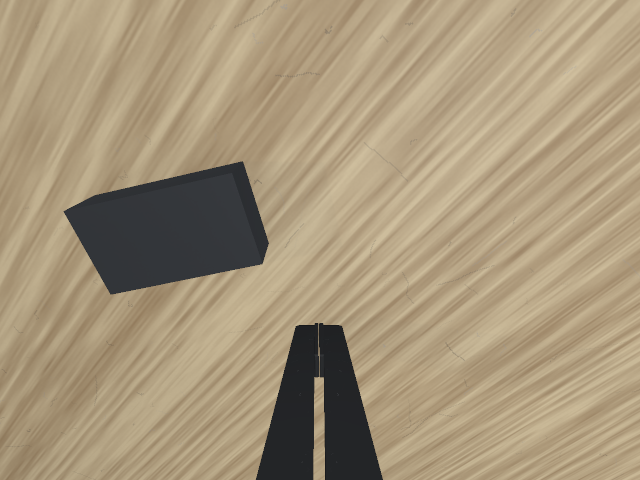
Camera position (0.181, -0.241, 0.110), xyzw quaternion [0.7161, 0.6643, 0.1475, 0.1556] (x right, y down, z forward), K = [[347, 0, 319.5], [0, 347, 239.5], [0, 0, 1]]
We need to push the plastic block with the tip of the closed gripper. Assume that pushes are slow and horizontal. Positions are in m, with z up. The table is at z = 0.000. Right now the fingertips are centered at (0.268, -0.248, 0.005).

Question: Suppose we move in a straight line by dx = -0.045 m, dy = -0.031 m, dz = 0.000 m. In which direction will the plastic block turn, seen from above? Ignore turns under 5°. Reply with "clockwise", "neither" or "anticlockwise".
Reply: anticlockwise
